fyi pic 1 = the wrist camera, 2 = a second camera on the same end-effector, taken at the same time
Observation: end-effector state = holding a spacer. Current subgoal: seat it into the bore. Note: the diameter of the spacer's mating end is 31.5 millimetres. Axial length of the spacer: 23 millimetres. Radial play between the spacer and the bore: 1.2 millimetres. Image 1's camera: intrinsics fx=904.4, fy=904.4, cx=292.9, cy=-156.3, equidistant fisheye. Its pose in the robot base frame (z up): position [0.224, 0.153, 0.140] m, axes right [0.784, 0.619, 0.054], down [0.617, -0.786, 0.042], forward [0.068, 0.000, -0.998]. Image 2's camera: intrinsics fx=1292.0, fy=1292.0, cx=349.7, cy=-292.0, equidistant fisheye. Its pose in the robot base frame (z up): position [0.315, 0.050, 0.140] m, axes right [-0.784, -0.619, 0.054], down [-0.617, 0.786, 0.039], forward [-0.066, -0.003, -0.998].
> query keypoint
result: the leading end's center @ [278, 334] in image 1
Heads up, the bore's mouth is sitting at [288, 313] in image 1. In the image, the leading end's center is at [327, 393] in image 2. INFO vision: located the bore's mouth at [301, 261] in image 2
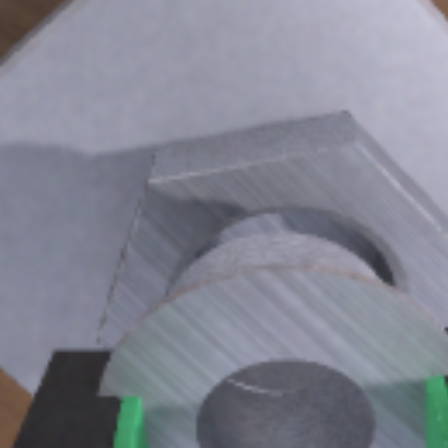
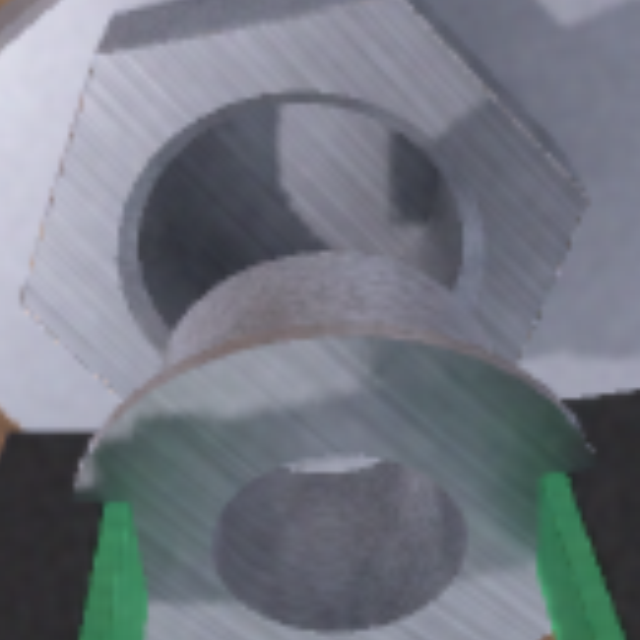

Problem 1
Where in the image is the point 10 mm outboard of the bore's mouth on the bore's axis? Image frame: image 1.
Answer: [291, 349]
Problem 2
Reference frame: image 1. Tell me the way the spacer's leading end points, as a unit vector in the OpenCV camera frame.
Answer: [-0.05, 0.01, 1.00]
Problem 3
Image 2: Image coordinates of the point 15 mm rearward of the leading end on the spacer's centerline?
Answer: [335, 492]
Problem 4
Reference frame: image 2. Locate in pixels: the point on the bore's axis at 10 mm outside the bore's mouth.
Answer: [303, 307]
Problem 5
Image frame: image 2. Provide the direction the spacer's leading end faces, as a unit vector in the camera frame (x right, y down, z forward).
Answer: [-0.06, -0.09, 0.99]
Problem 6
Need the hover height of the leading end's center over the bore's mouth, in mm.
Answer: 15.7
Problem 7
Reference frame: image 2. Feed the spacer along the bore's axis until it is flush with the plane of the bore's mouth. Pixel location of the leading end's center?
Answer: [322, 314]
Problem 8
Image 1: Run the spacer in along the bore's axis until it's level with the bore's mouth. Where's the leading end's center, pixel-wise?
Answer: [274, 278]
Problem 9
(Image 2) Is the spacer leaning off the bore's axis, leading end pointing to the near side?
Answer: yes
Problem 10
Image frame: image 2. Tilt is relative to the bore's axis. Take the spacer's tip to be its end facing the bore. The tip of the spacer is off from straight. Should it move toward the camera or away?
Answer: away
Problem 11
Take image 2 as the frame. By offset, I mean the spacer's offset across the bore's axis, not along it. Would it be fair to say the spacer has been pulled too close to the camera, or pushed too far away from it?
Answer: pushed
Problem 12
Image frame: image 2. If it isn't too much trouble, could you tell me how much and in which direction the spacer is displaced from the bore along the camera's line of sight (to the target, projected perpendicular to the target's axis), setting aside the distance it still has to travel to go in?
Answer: 6.5 mm away from the camera
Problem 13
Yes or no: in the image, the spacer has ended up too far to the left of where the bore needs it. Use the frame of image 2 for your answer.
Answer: No
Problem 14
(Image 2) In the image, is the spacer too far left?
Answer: No
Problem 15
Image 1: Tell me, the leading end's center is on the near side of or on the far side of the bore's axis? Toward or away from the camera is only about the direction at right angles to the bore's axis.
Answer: near side
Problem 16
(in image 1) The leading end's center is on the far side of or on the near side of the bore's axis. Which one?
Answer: near side
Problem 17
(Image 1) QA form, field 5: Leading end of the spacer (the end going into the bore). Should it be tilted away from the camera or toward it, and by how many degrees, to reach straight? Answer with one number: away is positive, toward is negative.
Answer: -3°
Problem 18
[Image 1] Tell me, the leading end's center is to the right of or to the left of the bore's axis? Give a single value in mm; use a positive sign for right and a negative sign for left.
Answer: -1.7
